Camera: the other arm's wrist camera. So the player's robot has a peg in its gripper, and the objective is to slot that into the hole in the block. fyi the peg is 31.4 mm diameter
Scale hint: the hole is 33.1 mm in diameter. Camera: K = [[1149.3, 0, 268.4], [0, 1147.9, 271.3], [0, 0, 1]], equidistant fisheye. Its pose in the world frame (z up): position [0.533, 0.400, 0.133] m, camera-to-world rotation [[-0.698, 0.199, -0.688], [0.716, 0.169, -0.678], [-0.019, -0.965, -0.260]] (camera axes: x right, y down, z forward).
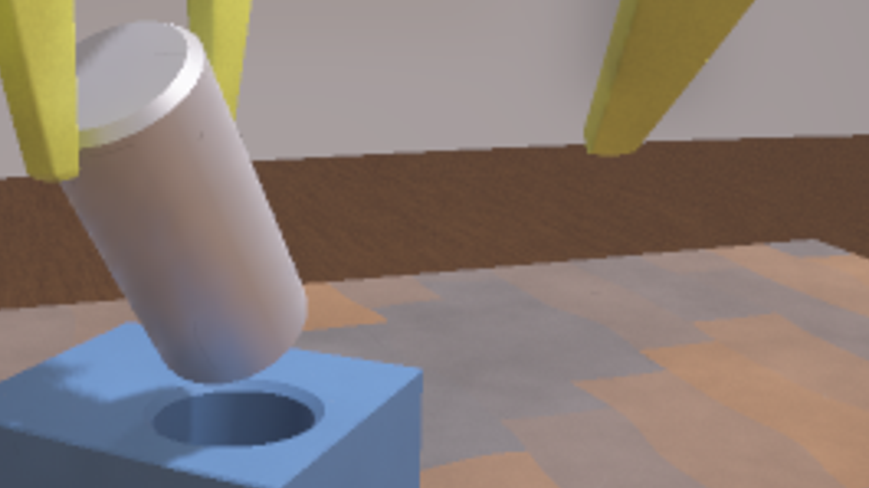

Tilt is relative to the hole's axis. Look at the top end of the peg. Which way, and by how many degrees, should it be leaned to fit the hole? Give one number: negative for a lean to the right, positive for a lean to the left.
-17°

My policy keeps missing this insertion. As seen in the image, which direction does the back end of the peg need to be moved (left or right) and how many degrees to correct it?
Right, 17 degrees

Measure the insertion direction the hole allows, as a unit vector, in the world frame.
[0.00, 0.00, -1.00]

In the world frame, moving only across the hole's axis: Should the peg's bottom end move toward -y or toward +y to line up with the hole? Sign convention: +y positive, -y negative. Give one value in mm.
+0.8

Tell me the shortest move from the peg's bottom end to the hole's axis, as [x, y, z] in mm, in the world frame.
[1.6, 0.8, 0.0]

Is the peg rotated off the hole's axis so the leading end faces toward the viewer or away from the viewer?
away

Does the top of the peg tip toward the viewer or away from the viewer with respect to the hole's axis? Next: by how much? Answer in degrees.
31° toward

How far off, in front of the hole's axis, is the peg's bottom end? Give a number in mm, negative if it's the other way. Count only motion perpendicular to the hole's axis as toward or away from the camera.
-1.7
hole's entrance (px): (233,410)
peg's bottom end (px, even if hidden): (234,326)
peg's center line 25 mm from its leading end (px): (191,242)
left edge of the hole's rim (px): (152,412)
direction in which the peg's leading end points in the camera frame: [0.29, 0.66, 0.70]
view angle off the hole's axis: 68°
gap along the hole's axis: 17.3 mm
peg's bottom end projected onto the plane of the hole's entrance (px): (236,407)
